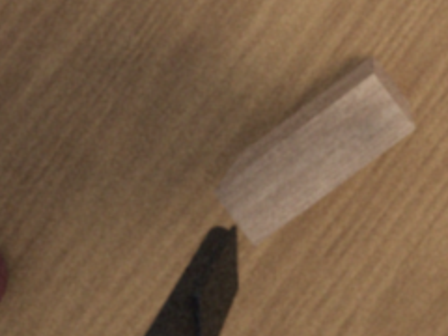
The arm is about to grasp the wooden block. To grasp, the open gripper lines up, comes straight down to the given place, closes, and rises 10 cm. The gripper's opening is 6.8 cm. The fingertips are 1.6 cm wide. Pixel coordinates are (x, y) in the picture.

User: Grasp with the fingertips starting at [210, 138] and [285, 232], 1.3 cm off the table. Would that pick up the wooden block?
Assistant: Yes
